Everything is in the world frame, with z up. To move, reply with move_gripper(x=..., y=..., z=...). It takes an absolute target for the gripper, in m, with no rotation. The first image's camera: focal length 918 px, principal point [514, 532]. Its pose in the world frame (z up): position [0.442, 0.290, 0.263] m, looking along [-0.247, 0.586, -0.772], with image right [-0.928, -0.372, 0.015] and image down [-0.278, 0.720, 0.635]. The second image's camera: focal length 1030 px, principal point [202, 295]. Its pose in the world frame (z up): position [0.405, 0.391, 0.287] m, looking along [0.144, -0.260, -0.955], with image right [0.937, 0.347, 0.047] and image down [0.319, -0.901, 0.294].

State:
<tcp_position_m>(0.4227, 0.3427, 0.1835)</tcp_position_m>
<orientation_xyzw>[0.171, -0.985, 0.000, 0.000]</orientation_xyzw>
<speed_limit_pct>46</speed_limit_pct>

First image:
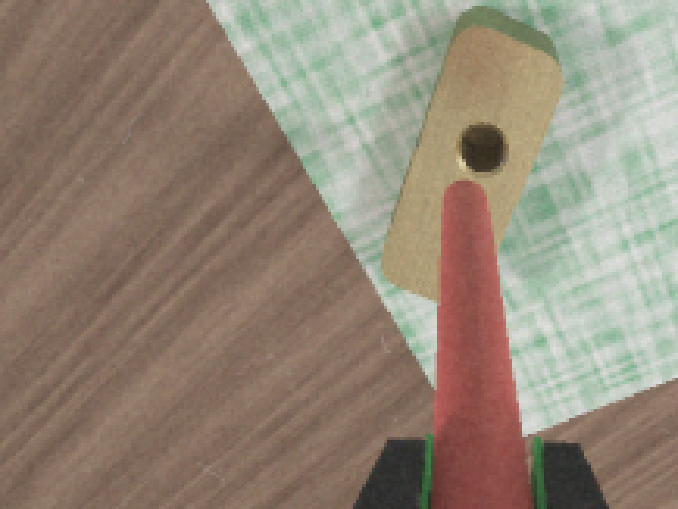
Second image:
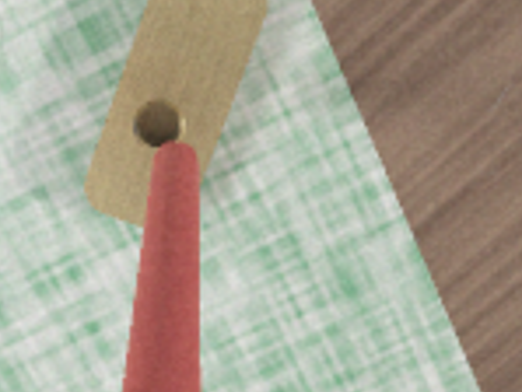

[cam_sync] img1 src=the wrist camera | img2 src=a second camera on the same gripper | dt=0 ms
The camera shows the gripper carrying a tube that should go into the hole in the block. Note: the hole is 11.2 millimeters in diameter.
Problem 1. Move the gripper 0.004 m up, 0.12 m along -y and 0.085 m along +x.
move_gripper(x=0.5077, y=0.2227, z=0.1875)
